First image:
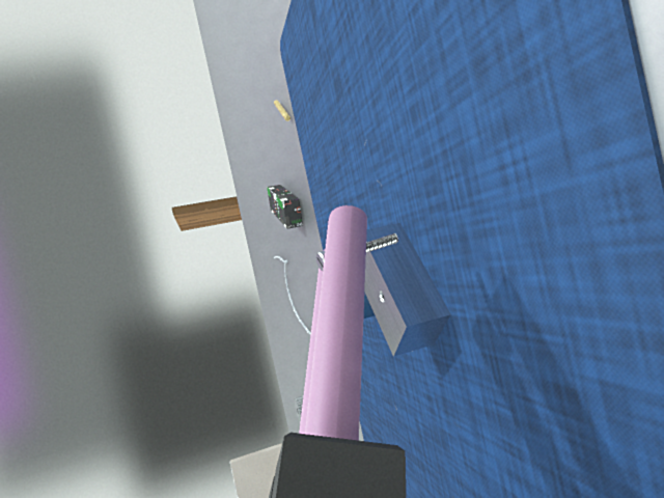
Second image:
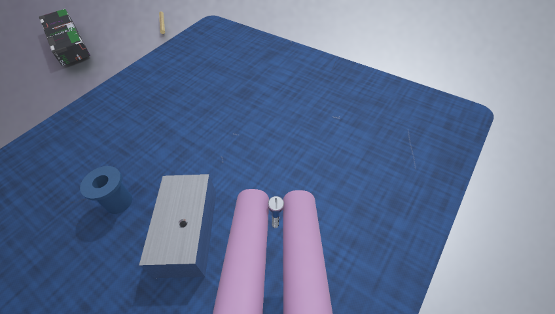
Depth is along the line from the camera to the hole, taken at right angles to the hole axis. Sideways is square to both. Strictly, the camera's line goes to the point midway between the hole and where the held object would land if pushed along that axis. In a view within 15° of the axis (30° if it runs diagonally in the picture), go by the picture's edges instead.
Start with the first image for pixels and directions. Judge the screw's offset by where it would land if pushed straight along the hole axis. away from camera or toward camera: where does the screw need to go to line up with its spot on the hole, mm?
away from camera, 39 mm
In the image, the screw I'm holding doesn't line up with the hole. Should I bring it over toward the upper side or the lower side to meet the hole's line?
lower
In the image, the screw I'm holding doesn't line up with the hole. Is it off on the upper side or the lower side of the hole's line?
upper
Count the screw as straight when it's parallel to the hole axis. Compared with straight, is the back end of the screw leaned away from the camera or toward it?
Toward the camera
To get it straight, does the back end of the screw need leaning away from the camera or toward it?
Away from the camera
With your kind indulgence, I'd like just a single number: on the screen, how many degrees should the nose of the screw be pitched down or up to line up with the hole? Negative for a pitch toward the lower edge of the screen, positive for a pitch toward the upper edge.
-6°
